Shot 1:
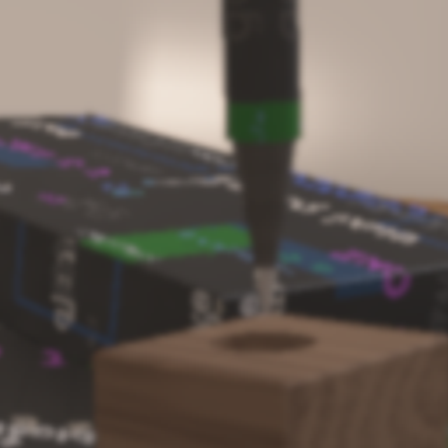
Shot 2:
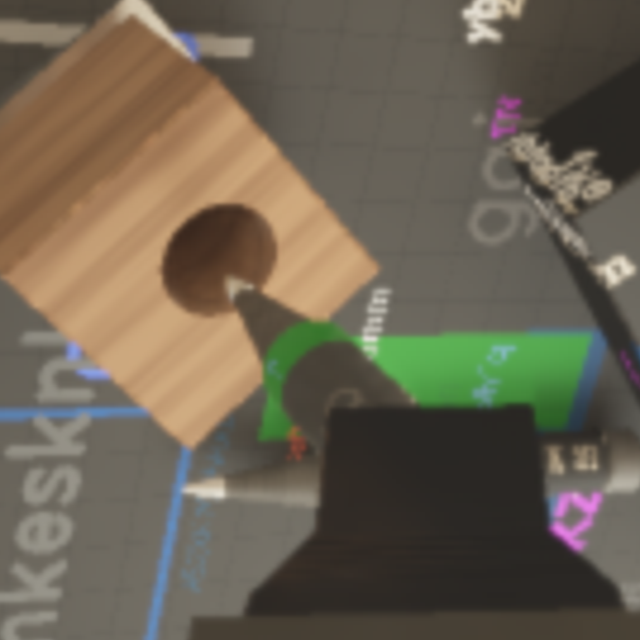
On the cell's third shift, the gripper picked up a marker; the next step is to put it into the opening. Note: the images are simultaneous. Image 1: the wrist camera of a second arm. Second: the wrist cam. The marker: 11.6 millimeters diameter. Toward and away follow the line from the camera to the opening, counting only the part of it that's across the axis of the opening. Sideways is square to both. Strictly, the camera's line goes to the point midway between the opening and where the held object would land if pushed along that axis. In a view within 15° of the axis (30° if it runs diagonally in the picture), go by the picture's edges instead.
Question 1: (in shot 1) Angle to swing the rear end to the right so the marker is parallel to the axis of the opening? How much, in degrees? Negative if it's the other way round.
0

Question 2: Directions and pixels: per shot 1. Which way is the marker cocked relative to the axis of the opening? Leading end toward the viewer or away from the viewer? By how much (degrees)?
0°
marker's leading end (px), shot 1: [266, 309]
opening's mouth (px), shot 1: [263, 341]
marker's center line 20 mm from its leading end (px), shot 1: [264, 176]
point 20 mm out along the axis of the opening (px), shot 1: [261, 209]
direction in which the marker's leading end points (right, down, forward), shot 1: [0.03, 1.00, 0.07]
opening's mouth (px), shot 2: [220, 260]
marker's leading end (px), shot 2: [227, 279]
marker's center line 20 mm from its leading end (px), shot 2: [289, 344]
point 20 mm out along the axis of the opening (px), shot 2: [280, 322]
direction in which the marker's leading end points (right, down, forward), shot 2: [-0.47, -0.31, 0.82]
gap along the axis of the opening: 5.0 mm
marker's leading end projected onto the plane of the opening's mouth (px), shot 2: [213, 264]
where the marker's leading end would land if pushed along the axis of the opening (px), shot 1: [267, 342]

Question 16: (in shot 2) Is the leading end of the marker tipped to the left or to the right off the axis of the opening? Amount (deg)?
0°
